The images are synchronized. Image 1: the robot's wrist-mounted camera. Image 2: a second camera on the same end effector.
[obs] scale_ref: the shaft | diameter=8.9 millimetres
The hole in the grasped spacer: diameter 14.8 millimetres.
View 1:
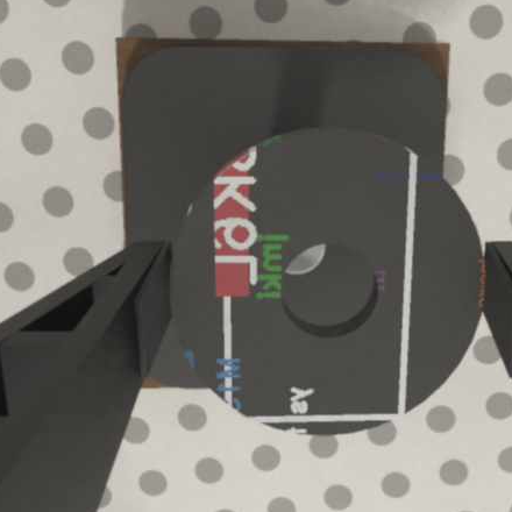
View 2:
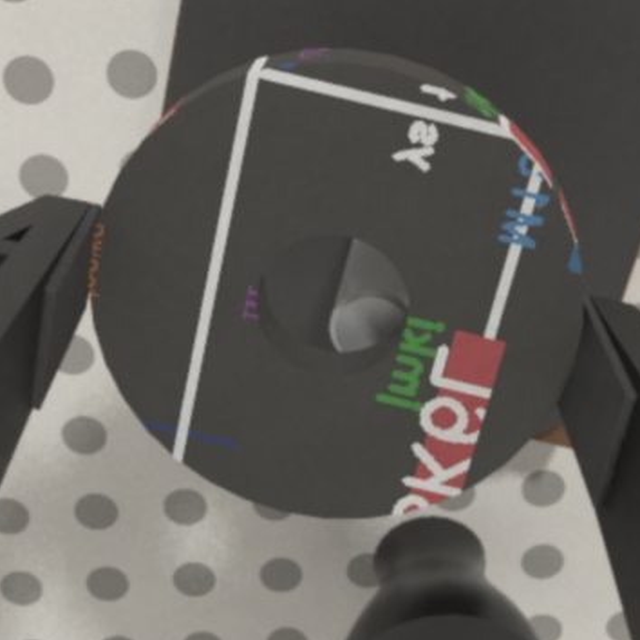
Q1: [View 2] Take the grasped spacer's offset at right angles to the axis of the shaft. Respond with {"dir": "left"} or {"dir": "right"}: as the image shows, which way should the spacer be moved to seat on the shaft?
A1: {"dir": "right"}

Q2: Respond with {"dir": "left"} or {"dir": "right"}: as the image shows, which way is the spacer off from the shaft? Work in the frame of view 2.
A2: {"dir": "left"}

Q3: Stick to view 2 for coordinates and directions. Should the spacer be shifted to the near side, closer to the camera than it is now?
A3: No

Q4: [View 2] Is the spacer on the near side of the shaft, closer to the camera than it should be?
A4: Yes

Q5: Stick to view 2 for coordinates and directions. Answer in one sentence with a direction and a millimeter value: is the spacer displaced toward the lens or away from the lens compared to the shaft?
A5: It is displaced 5.0 mm toward the lens.
